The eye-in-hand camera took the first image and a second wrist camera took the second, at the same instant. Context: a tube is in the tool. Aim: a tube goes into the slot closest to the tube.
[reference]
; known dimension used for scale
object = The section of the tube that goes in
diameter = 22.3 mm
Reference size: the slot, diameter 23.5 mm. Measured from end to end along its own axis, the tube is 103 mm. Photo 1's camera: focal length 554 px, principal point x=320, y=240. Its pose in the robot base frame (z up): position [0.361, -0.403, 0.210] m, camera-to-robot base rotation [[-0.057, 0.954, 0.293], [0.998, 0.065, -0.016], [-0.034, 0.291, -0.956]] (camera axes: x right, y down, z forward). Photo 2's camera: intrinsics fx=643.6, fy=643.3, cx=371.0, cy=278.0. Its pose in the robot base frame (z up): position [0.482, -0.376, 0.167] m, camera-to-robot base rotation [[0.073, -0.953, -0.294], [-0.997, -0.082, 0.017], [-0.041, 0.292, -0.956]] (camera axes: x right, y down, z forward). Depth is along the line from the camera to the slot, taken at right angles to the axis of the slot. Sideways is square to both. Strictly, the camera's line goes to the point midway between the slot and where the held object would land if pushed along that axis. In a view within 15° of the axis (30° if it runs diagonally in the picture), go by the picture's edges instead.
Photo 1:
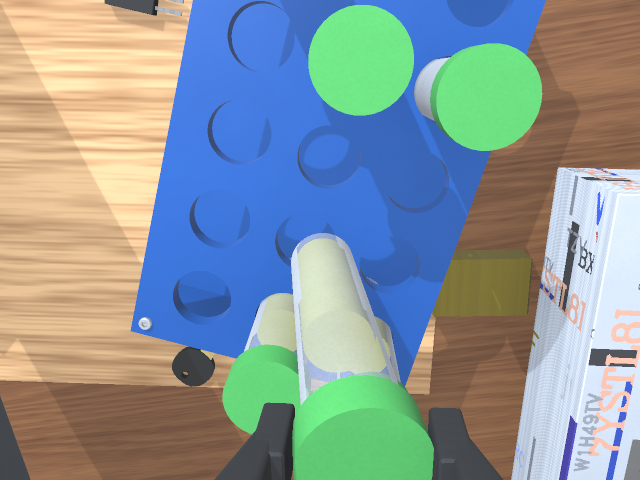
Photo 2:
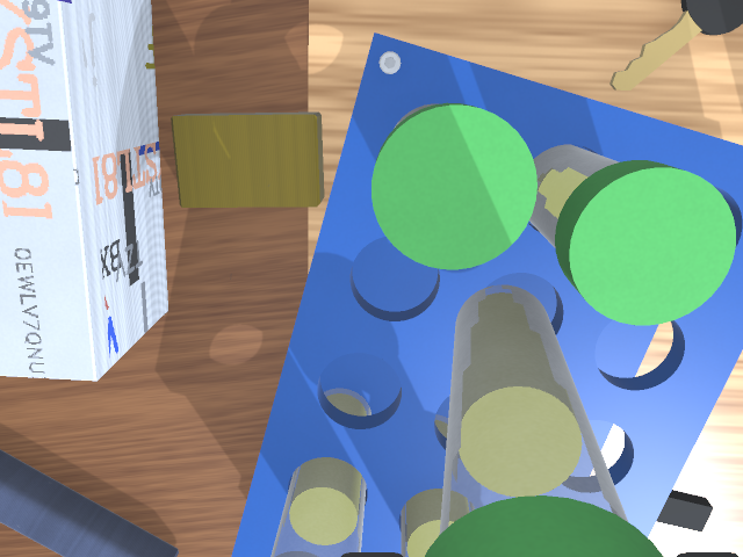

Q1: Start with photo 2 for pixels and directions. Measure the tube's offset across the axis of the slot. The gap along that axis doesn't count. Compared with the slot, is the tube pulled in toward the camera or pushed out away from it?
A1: Pulled in
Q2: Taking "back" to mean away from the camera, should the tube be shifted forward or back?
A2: back
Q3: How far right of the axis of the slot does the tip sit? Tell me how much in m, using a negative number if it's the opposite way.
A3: -0.0051
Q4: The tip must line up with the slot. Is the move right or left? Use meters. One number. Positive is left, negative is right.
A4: -0.0051
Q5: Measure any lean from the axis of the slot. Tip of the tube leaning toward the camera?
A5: No
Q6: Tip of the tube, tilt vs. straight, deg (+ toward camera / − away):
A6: -5°
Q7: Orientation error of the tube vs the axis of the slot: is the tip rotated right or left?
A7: right
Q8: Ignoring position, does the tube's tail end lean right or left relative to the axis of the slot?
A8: left
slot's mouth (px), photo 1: x=305, y=242
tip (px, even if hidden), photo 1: x=321, y=261
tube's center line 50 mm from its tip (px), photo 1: x=336, y=329
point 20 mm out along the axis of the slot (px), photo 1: x=302, y=259
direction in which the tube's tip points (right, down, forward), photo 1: [-0.07, -0.34, 0.94]
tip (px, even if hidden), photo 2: x=501, y=328
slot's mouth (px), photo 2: x=518, y=315
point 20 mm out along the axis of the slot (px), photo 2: x=533, y=344
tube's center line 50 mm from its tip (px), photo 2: x=515, y=422
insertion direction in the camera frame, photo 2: [0.04, -0.29, 0.96]
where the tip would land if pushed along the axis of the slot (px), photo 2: x=492, y=306
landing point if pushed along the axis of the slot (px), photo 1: x=323, y=248
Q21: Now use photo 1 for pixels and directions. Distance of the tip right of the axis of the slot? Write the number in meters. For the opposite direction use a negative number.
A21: 0.0071
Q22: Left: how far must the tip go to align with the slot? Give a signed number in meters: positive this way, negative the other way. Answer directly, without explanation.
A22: 0.0071
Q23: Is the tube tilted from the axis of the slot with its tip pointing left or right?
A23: left
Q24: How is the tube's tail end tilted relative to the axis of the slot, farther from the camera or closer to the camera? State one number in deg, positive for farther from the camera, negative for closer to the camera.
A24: 2
